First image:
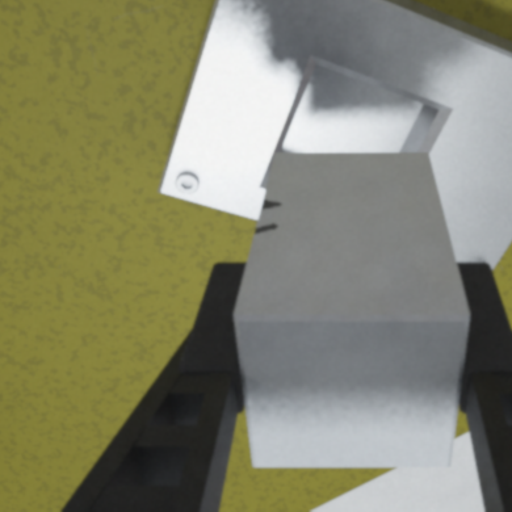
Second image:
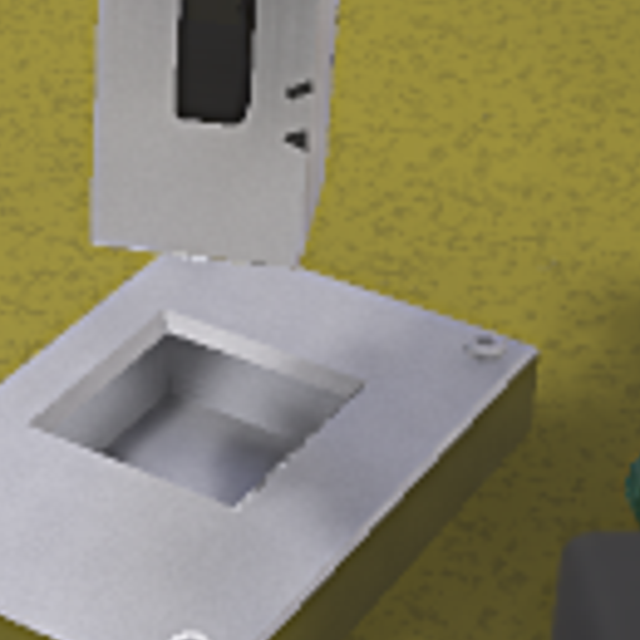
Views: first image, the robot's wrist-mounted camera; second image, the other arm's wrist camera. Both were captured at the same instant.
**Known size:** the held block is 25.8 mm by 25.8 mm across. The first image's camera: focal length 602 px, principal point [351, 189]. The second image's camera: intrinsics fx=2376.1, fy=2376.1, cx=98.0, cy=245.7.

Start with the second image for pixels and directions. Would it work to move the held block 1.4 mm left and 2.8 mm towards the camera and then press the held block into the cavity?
No. Tilt the held block's tail end 3 degrees left and 5 degrees towards the camera, pivoting on its leading end. Twist it 23 degrees clockwise, as seen from its tail end. Then make that move, and guide it straight in.
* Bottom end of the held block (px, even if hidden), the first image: [351, 215]
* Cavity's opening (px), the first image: [354, 148]
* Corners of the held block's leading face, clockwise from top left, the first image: [278, 153], [425, 153], [417, 271], [286, 271]
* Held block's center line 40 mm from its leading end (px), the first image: [351, 391]
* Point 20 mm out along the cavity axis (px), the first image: [363, 197]
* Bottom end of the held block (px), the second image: [210, 214]
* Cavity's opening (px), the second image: [199, 403]
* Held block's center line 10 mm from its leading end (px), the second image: [214, 142]
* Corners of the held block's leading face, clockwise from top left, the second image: [133, 163], [319, 184], [293, 269], [95, 245]
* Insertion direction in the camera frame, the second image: [0.02, 0.85, 0.53]
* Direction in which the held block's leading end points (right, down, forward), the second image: [-0.03, 0.89, 0.46]
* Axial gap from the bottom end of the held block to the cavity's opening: 27.5 mm
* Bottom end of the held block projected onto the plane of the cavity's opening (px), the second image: [209, 390]
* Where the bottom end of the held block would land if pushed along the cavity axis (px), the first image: [340, 145]

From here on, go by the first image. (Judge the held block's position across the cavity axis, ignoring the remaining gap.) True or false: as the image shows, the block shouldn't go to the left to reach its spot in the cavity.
True

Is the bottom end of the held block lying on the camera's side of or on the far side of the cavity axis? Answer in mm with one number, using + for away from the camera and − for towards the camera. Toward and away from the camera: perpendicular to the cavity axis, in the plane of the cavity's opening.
-1.4

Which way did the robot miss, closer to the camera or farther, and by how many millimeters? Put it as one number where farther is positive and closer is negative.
-1.4 mm
